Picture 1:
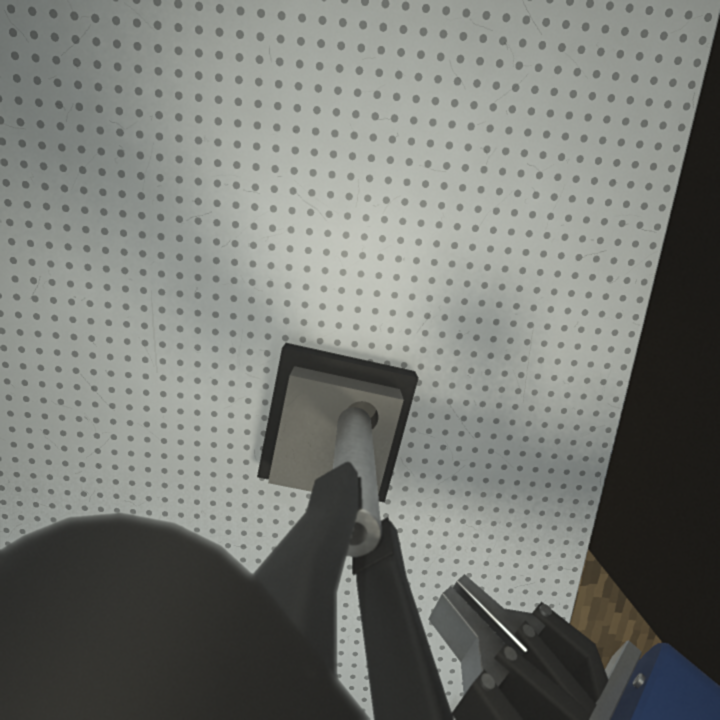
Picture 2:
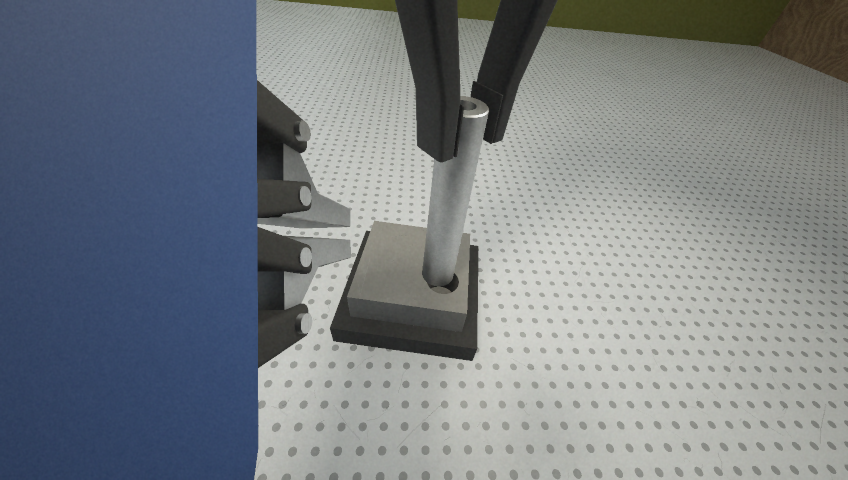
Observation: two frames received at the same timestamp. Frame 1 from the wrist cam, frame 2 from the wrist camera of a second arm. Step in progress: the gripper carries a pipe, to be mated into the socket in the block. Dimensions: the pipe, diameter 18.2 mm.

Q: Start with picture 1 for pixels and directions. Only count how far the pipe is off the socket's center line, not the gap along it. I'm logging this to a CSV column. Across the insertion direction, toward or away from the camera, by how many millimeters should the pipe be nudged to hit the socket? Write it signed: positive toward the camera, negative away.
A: 2.5

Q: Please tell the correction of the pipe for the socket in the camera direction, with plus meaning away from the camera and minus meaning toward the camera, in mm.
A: -2.5 mm

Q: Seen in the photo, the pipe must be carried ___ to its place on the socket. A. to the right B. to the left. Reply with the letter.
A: A

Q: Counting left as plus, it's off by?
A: 4.0 mm
